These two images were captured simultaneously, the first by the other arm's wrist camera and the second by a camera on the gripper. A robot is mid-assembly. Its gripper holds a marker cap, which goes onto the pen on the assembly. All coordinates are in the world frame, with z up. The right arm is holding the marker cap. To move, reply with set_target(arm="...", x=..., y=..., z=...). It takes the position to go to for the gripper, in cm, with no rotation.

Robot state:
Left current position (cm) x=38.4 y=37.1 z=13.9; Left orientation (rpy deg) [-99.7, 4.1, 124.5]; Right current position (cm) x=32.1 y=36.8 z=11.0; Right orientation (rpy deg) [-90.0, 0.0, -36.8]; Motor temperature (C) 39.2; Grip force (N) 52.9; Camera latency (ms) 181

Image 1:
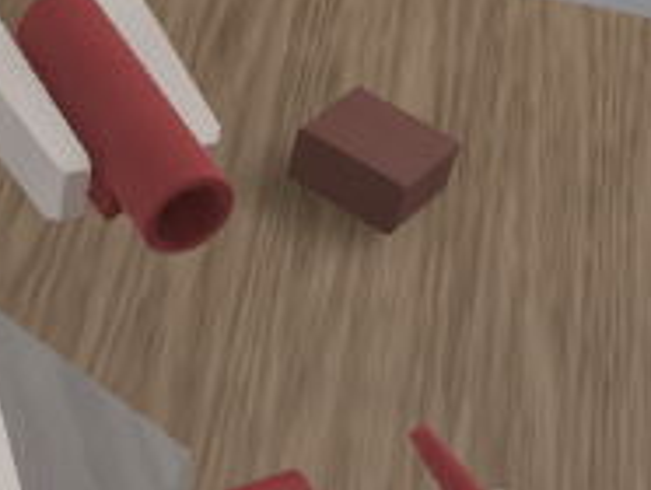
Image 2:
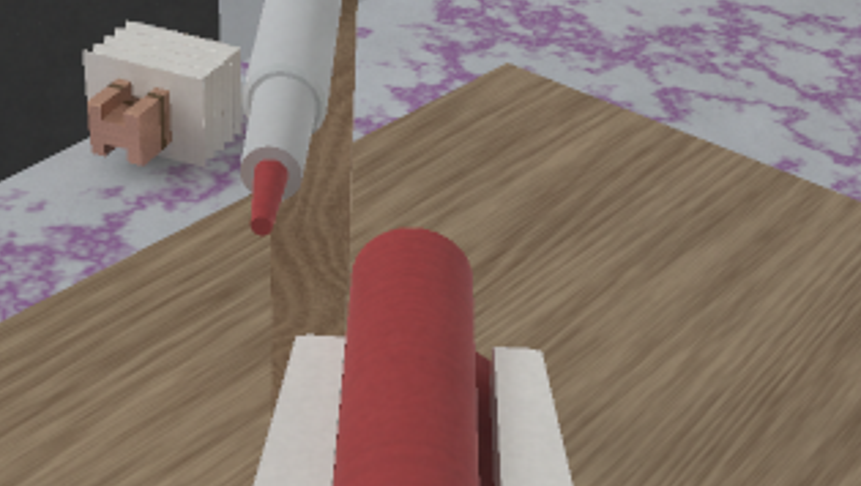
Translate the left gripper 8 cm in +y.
set_target(arm="left", x=38.4, y=45.1, z=13.9)
